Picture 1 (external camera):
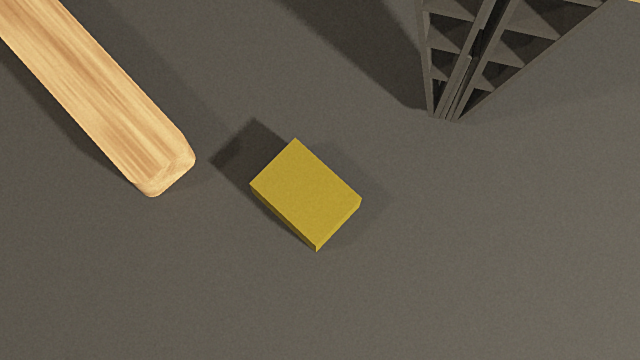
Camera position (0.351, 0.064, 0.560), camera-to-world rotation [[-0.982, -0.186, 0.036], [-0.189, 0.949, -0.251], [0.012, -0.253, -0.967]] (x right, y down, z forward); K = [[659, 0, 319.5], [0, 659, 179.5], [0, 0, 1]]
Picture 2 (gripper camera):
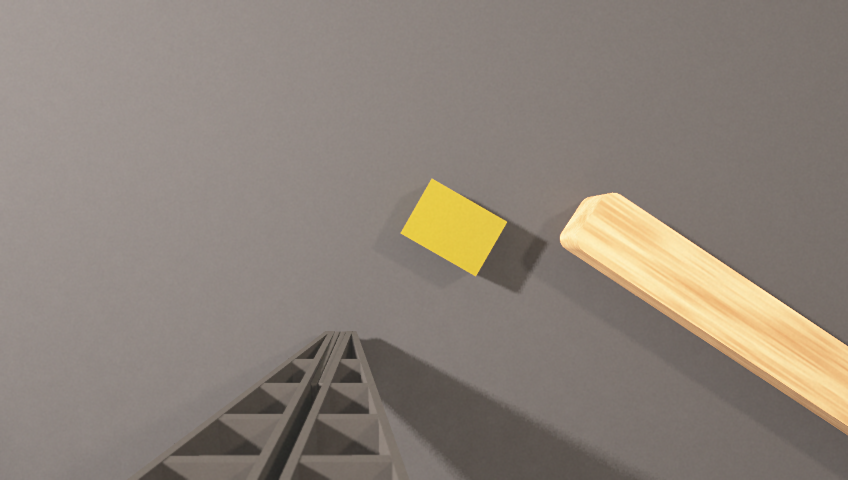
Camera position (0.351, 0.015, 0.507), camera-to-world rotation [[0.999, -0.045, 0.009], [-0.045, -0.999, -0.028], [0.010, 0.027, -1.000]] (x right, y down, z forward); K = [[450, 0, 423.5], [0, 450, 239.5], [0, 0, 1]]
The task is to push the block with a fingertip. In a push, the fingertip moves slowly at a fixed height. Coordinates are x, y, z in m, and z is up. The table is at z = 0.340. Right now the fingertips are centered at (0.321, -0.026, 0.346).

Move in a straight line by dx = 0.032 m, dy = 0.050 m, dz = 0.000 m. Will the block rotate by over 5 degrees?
Yes.

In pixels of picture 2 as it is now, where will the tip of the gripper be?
(423, 203)

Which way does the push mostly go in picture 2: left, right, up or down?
up

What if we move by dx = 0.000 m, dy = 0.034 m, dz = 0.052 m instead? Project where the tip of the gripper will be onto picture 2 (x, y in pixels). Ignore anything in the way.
(296, 263)

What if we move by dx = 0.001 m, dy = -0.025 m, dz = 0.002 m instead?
(345, 416)

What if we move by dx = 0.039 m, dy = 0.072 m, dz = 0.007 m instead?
(440, 135)
